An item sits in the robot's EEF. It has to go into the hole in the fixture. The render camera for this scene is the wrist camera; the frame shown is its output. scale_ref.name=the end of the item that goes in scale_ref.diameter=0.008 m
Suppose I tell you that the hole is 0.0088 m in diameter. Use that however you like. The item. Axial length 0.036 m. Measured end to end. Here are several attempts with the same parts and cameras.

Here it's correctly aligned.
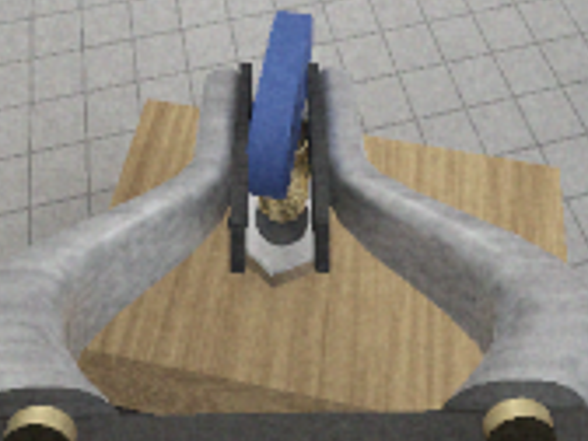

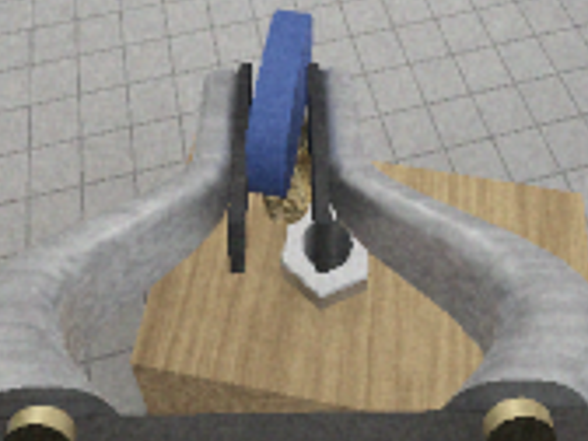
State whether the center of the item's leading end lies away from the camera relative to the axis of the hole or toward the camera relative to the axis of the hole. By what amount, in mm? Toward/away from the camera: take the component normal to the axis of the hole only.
toward, 3 mm

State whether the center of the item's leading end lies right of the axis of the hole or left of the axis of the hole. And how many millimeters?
left, 7 mm

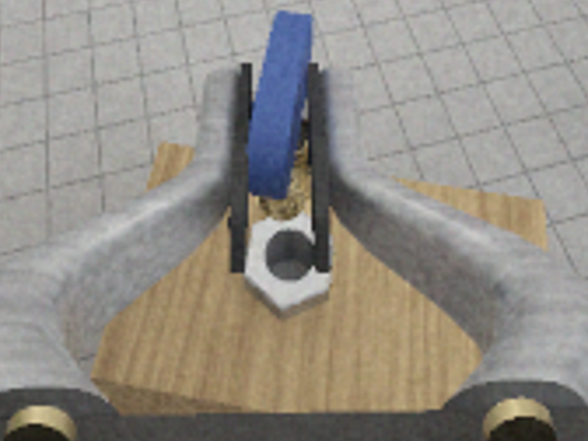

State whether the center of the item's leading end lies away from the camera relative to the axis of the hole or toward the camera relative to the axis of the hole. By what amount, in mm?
toward, 1 mm

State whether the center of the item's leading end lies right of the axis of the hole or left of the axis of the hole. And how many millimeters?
left, 1 mm

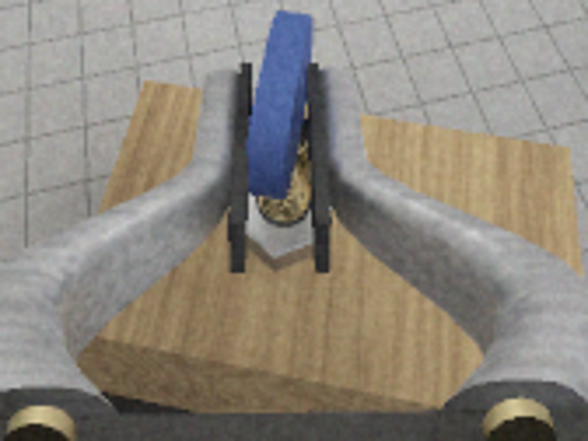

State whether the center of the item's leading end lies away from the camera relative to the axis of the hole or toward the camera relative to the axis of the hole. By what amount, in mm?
0 mm

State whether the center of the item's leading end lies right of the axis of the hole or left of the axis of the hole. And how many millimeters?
0 mm

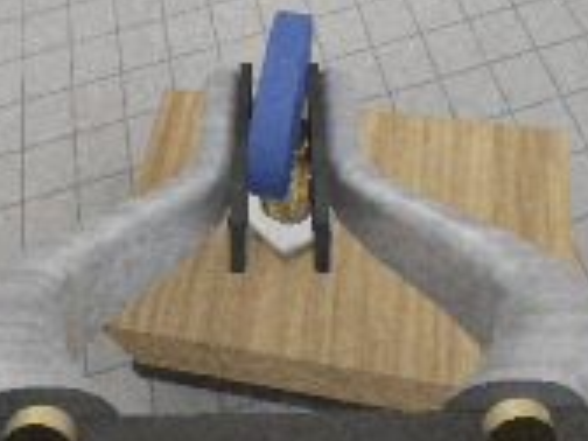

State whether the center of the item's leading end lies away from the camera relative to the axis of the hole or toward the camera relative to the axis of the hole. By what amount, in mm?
toward, 4 mm

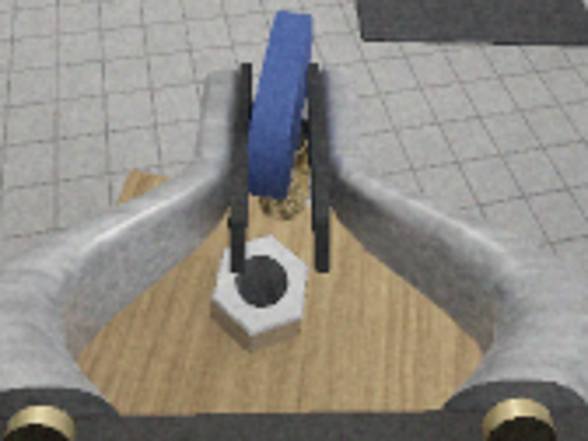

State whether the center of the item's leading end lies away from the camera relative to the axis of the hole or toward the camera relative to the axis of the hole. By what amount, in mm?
away, 1 mm

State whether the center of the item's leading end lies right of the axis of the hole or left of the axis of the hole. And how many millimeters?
right, 2 mm

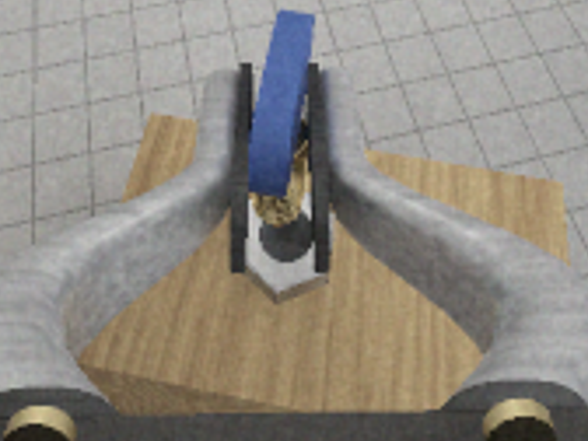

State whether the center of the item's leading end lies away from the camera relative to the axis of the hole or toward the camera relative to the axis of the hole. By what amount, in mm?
away, 1 mm

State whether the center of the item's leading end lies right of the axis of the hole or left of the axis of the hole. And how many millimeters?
left, 1 mm

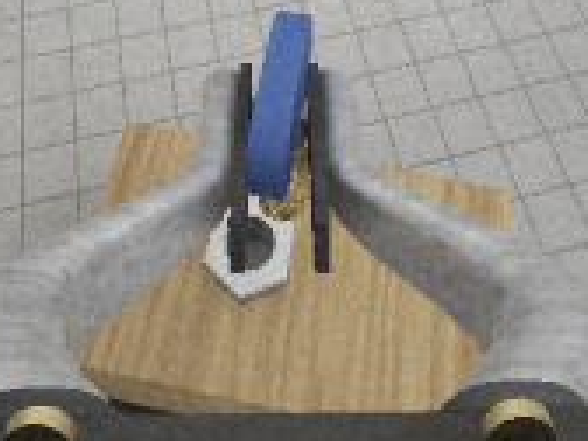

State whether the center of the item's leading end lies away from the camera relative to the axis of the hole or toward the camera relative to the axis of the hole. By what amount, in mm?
0 mm

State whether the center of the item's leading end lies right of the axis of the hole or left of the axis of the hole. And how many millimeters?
right, 5 mm
